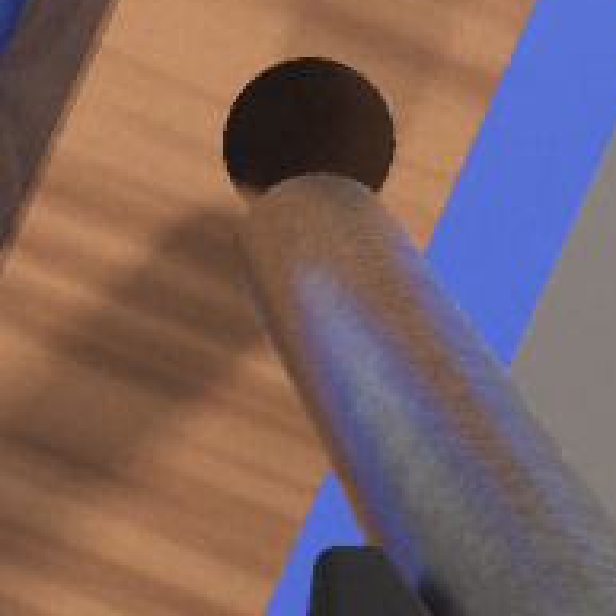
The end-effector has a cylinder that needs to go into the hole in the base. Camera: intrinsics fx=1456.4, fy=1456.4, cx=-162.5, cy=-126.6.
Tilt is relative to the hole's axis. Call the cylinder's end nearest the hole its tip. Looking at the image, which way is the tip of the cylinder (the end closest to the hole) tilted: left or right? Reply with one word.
right
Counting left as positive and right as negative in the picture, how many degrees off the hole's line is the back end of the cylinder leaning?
2°
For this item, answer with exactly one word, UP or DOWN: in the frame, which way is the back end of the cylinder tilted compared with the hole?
DOWN
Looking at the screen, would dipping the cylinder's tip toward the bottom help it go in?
Yes
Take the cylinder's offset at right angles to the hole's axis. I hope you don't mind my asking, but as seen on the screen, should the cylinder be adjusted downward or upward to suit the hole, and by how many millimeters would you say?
Upward, 7.5 mm
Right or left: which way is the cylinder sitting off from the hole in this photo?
left
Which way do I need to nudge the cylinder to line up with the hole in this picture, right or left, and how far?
Right, 1.7 mm
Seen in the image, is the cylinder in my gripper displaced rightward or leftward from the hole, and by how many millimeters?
Leftward, 1.7 mm
